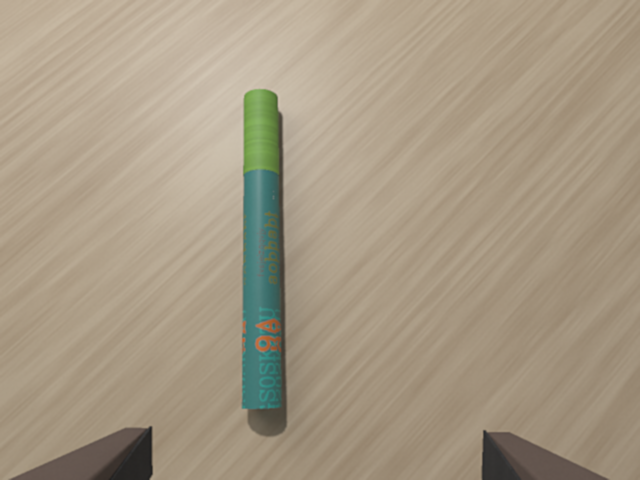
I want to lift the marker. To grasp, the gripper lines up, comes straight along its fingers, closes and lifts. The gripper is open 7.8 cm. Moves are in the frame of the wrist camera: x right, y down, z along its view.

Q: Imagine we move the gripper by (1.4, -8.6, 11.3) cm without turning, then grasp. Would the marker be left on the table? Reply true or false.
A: true

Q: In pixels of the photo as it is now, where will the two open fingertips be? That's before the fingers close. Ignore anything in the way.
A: (263, 160) and (435, 162)

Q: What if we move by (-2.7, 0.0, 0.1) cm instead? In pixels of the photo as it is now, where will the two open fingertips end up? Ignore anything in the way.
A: (38, 449) and (365, 453)

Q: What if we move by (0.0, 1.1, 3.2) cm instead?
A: (186, 445) and (449, 448)

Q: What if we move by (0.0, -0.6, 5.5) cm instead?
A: (204, 367) and (433, 370)
